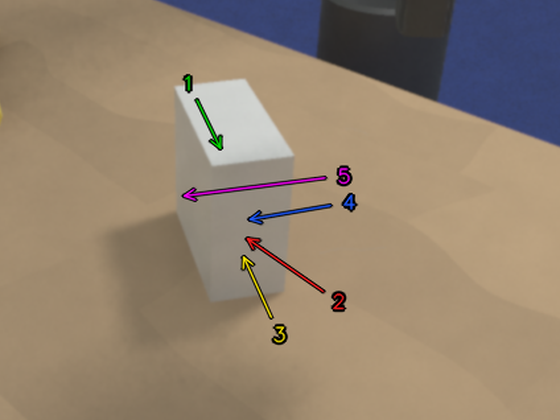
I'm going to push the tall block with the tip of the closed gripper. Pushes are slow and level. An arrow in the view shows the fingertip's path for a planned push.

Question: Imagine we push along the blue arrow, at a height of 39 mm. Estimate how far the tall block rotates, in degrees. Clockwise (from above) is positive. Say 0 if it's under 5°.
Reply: 28
